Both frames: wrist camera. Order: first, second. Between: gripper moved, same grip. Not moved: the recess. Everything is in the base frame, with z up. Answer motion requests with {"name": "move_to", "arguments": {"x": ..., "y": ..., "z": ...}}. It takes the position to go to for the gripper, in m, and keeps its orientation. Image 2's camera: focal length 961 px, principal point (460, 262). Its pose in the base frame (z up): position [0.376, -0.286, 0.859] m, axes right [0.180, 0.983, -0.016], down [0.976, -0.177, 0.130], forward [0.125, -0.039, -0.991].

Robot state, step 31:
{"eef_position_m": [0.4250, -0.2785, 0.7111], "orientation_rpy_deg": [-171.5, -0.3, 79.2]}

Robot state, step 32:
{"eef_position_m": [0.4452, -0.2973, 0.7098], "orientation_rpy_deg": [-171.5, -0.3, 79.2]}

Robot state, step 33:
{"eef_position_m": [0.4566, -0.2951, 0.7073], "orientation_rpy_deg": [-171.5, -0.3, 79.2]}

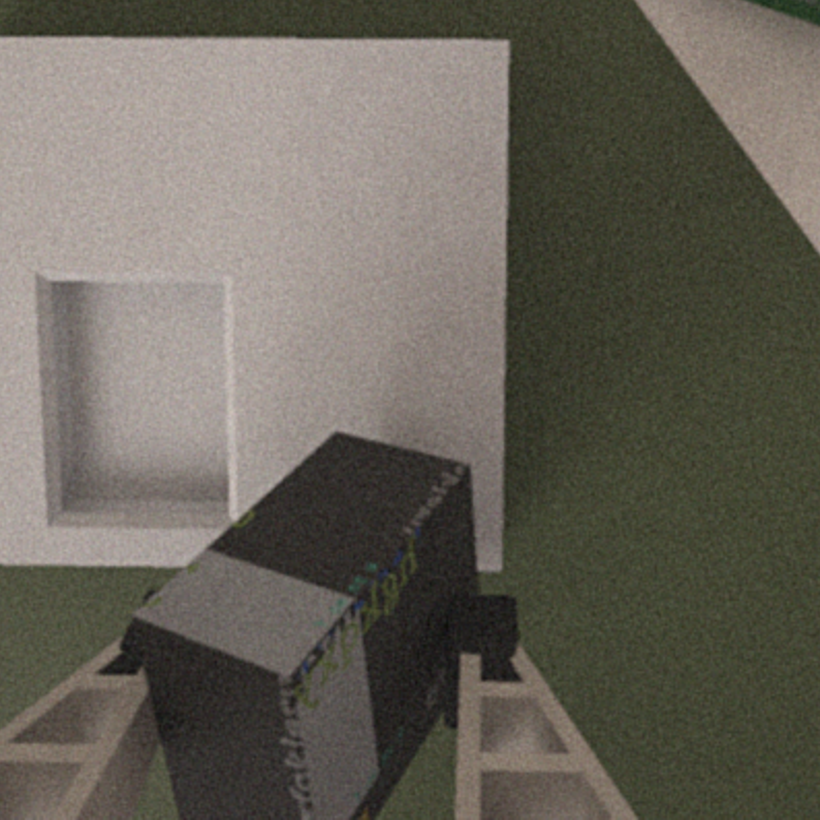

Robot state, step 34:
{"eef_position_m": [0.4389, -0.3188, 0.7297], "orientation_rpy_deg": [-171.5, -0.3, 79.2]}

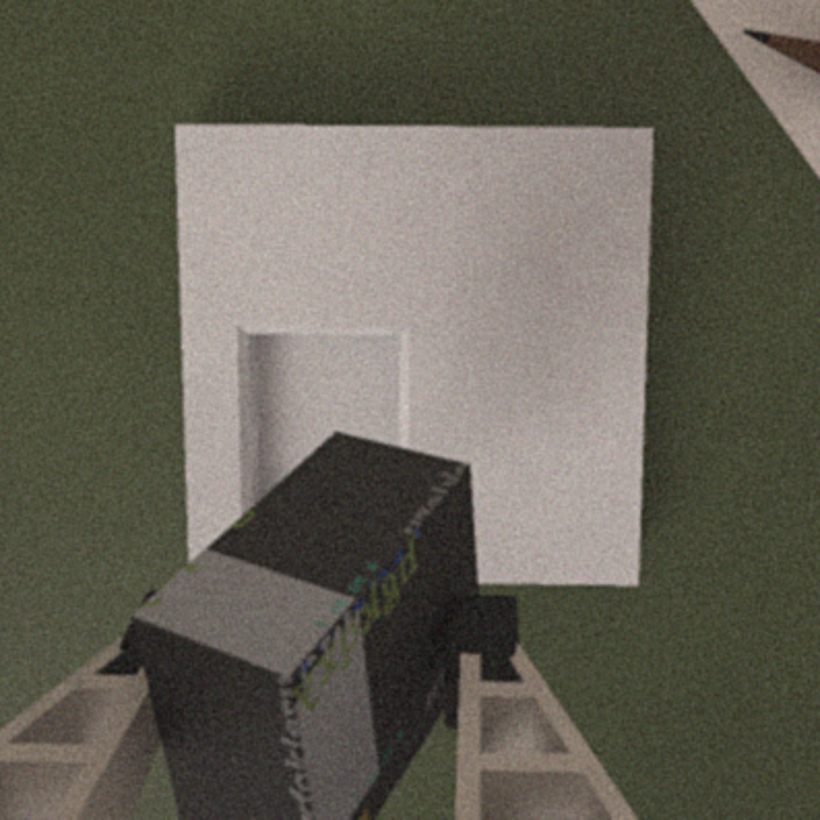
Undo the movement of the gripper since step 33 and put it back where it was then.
{"name": "move_to", "arguments": {"x": 0.4566, "y": -0.2951, "z": 0.7073}}

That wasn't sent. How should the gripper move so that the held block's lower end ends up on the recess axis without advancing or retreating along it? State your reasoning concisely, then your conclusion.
Now at [0.4389, -0.3188, 0.7297]
Move by [-0.0089, -0.0171, 0.0000]
x: 0.4389 - 0.0089 = 0.4300
y: -0.3188 - 0.0171 = -0.3359
z: 0.7297 + 0.0000 = 0.7297
So: {"name": "move_to", "arguments": {"x": 0.4300, "y": -0.3359, "z": 0.7297}}

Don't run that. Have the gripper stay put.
{"name": "move_to", "arguments": {"x": 0.4389, "y": -0.3188, "z": 0.7297}}
